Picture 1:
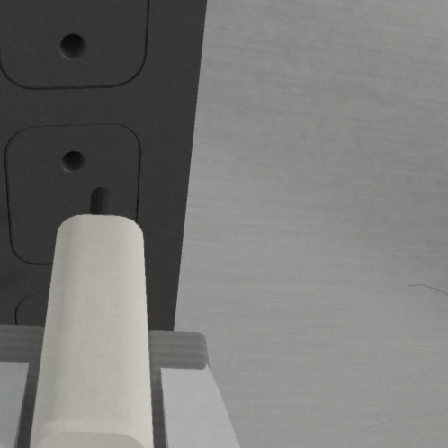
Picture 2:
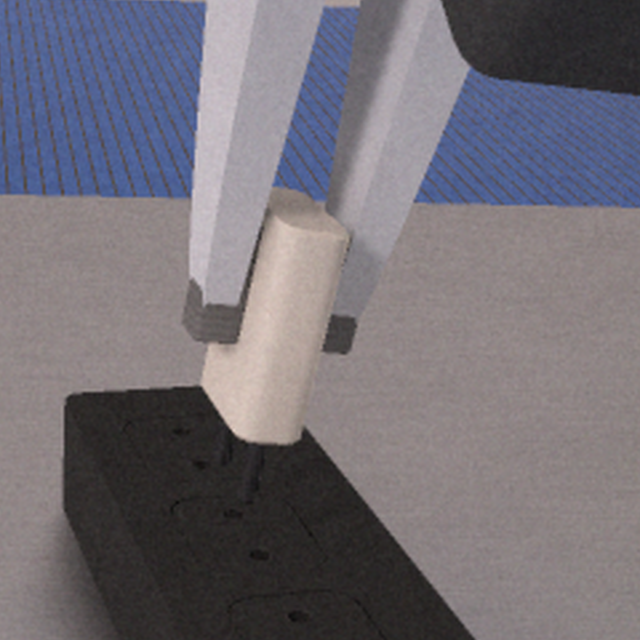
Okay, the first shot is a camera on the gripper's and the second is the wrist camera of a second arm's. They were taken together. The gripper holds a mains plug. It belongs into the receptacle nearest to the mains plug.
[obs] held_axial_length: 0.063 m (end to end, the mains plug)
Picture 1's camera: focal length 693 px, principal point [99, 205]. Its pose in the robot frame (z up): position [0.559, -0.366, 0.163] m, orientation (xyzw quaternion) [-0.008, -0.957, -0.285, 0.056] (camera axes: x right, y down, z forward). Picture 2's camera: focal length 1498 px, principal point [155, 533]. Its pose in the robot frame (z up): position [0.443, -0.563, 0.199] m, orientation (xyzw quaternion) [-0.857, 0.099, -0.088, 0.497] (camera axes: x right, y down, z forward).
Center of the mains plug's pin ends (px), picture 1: [100, 233]
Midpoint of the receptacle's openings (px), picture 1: [73, 198]
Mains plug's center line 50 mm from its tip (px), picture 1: [92, 429]
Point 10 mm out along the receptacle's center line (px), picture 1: [77, 223]
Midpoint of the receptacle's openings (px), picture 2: [246, 533]
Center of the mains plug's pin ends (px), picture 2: [232, 480]
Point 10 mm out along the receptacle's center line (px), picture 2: [250, 494]
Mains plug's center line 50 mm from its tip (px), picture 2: [281, 267]
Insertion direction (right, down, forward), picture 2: [-0.05, 0.87, 0.49]
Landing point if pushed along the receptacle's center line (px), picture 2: [228, 534]
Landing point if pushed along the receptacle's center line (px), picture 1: [93, 197]
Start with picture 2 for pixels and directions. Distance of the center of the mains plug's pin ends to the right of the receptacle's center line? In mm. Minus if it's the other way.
-4.2
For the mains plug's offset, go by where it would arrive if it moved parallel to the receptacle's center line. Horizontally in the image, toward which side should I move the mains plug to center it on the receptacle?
The right.
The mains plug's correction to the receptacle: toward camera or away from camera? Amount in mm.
Away from camera, 1.6 mm.
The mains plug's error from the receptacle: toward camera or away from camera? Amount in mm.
Toward camera, 1.6 mm.
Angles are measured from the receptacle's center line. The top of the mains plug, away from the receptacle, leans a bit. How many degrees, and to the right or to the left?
7° to the right
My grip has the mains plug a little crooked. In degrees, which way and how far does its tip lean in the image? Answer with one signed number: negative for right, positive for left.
7°
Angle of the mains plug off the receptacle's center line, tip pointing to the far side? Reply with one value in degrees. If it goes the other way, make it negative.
-3
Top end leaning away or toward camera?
away
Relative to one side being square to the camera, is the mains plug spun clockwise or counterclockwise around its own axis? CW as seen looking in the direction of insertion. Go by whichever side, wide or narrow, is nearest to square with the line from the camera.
Counterclockwise
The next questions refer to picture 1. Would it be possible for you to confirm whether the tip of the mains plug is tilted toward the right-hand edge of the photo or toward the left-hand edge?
It is tilted toward the right-hand edge.
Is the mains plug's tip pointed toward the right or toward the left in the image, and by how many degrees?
Toward the right, 8°
